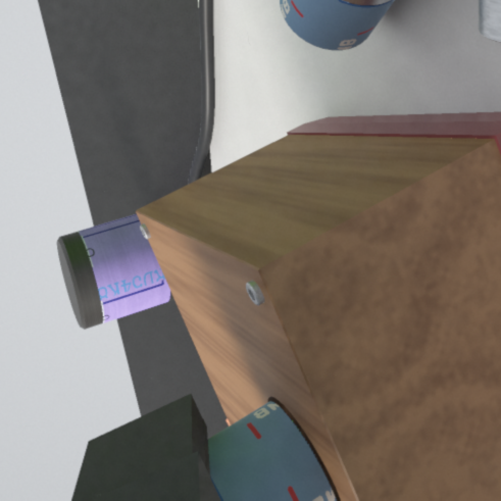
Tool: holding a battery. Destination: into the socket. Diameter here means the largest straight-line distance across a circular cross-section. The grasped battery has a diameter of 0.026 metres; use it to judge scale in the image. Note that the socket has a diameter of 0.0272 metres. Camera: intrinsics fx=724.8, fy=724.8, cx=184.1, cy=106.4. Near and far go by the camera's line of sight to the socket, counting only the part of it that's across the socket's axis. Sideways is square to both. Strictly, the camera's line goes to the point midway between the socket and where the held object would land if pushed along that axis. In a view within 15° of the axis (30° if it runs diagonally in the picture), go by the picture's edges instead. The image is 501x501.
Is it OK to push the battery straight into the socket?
Yes. It's lined up and straight, so push it straight in.

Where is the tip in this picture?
(303,459)

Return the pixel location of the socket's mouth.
(304,458)

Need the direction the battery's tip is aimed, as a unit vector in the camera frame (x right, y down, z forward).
[0.87, -0.40, 0.27]

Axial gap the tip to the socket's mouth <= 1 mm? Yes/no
Yes

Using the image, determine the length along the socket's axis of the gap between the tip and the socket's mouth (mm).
0.2

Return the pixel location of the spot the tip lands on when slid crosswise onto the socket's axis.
(303,458)

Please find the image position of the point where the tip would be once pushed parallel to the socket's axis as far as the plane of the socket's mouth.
(304,459)
